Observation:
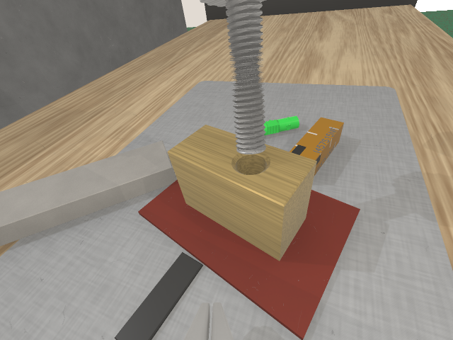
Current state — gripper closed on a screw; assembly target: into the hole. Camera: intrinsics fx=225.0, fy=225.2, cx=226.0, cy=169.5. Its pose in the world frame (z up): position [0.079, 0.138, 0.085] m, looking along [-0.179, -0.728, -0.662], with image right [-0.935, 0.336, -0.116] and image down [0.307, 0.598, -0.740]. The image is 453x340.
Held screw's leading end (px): (251, 149)
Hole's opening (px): (250, 161)
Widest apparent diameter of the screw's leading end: 27 px
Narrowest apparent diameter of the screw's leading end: 9 px
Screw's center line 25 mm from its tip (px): (248, 101)
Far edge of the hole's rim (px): (250, 152)
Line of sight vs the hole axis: 50 degrees
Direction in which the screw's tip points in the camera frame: [0.09, 0.92, 0.39]
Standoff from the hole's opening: 5.9 mm
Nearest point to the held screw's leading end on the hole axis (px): (250, 153)
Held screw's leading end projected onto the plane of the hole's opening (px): (251, 158)
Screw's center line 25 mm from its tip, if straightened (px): (248, 106)
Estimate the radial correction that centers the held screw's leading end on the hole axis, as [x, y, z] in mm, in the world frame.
[1.5, 2.3, 0.0]
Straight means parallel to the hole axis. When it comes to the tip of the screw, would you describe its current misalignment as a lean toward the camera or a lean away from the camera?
Toward
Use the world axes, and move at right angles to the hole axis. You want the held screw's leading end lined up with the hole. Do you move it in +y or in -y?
+y
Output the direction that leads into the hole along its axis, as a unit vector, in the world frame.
[0.00, 0.00, -1.00]
